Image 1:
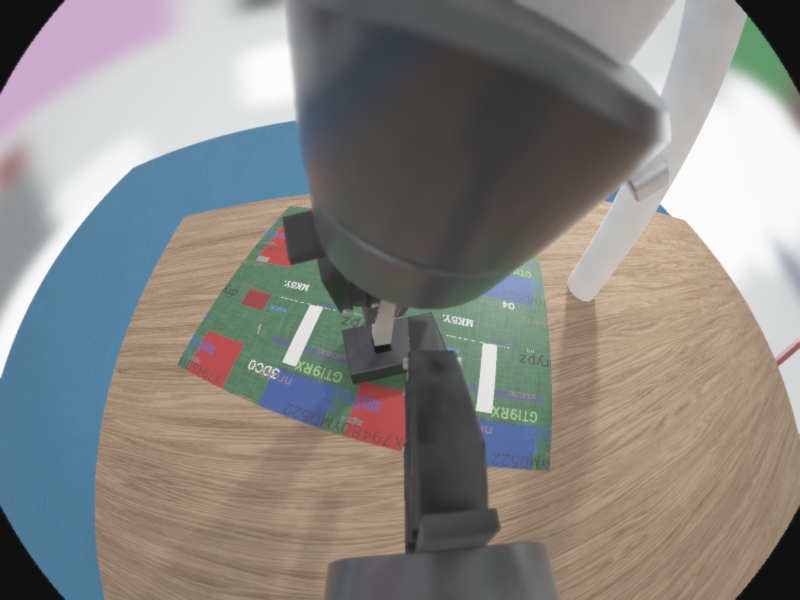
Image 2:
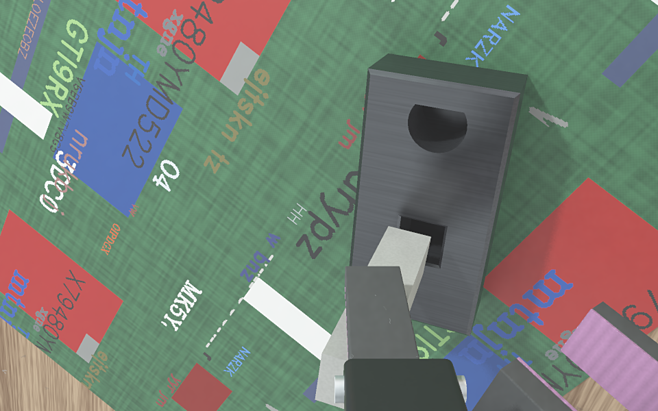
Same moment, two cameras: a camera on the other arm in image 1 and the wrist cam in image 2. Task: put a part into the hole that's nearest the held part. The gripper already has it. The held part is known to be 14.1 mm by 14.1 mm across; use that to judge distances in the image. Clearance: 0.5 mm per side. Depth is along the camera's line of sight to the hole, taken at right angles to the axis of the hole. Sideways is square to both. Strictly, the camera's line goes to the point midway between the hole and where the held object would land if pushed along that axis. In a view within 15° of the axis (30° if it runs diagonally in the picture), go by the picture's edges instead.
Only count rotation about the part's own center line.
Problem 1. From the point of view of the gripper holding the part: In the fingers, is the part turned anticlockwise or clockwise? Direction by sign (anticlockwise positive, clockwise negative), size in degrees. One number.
-7
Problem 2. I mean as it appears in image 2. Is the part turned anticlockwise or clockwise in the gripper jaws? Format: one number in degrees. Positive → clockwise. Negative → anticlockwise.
7
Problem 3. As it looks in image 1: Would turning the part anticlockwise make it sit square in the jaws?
yes
